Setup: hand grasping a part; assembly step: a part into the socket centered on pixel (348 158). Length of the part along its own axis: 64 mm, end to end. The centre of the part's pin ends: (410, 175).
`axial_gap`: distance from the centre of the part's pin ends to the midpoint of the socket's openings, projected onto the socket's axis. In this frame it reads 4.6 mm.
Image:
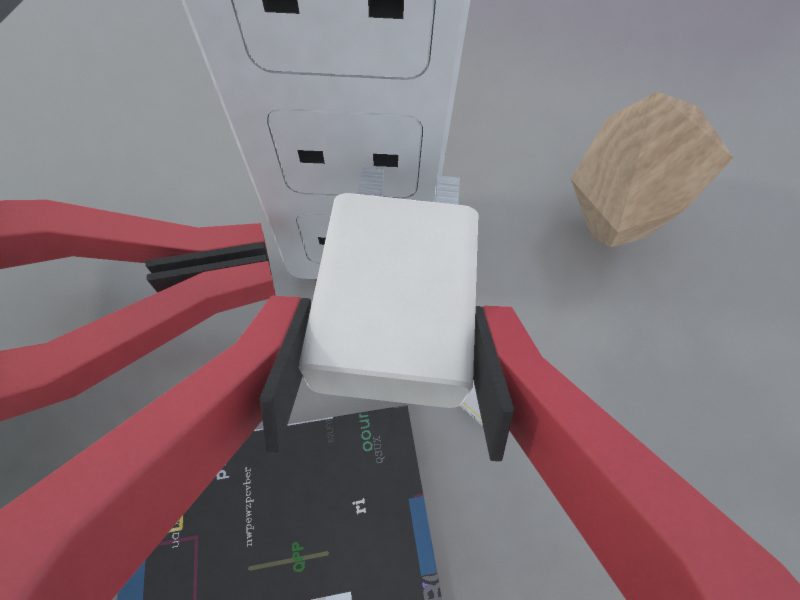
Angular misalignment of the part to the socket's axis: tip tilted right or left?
right
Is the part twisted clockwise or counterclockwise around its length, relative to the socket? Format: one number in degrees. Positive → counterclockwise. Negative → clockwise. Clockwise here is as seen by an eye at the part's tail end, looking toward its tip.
0
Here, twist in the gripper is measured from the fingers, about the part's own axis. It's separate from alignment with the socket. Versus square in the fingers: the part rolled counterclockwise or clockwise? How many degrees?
0 degrees
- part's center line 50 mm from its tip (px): (391, 333)
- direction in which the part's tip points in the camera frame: [0.10, -0.89, 0.45]
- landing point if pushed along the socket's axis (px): (411, 164)
